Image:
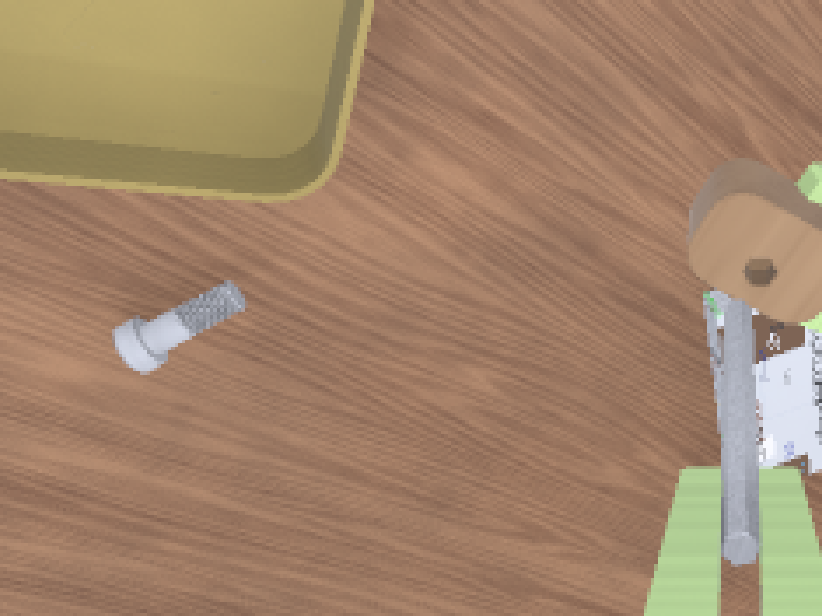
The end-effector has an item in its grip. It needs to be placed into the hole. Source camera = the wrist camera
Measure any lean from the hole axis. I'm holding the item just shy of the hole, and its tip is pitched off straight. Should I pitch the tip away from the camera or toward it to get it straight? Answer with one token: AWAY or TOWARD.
TOWARD

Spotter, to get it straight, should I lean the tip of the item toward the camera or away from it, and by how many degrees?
Toward the camera, 6°

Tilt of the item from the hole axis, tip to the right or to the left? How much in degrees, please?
0°

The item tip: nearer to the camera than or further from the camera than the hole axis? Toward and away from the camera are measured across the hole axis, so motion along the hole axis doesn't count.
Further

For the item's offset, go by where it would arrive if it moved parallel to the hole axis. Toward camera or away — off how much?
6.2 mm away from the camera.

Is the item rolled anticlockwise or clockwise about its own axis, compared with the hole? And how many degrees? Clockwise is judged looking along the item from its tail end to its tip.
Hard to tell from this view: probably between 5° anticlockwise and 36° anticlockwise. I'd look again from closer, or from another side.

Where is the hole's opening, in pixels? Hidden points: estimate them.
[759, 272]

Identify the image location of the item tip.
[737, 311]

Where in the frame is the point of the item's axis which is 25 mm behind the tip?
[738, 374]

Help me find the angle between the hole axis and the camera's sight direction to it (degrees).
28

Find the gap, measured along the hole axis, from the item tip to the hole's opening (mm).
3.2

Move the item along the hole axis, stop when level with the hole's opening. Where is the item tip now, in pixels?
[737, 302]
